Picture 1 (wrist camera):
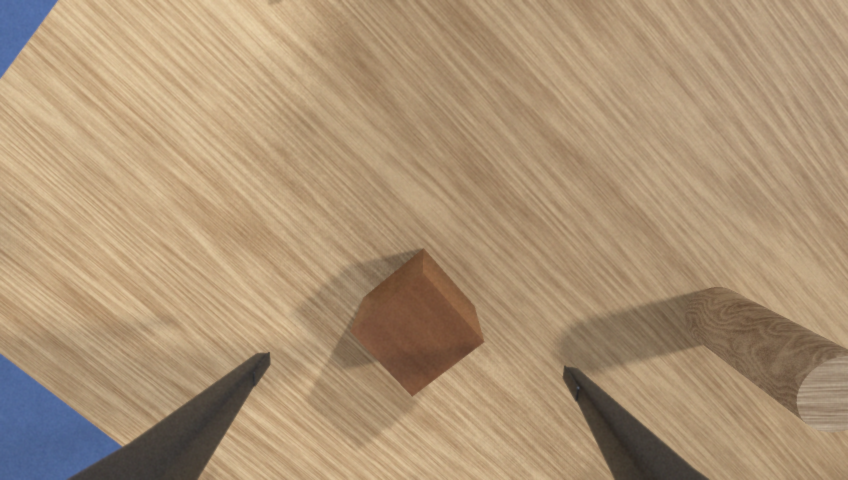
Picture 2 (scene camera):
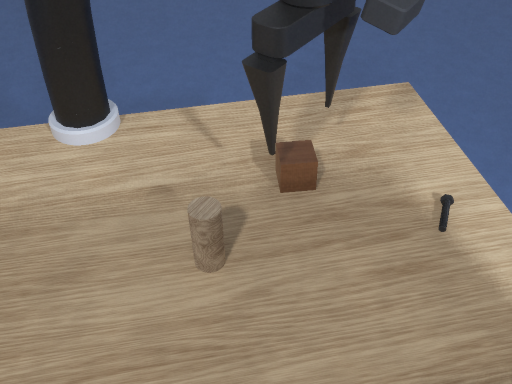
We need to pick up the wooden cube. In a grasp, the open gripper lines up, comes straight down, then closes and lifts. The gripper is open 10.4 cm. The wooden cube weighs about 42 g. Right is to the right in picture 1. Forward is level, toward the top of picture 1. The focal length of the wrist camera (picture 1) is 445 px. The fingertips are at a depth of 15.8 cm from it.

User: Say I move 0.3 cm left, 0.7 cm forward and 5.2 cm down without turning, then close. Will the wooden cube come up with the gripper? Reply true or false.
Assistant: false
